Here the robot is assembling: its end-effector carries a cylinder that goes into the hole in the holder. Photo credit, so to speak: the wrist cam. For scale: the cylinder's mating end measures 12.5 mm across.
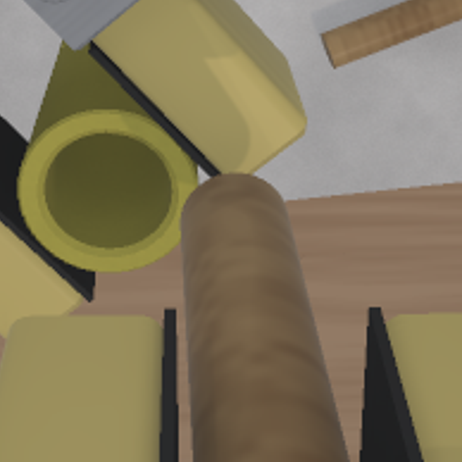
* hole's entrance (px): (107, 194)
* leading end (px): (234, 221)
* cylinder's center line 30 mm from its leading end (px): (257, 378)
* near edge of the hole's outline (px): (108, 135)
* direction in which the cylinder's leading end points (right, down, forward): [-0.01, -0.35, 0.94]
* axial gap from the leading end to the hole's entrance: 10.2 mm
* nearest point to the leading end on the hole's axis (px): (101, 233)
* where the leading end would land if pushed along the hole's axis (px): (230, 183)
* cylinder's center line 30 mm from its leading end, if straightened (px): (247, 376)

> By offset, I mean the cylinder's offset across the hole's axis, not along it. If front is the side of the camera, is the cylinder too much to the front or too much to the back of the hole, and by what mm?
Too much to the front, 2.1 mm.

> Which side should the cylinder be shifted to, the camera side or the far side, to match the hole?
The far side, 2.1 mm.

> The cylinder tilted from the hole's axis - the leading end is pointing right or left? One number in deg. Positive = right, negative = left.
-2

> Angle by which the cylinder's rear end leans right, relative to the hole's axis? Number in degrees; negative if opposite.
2

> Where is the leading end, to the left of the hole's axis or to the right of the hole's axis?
right
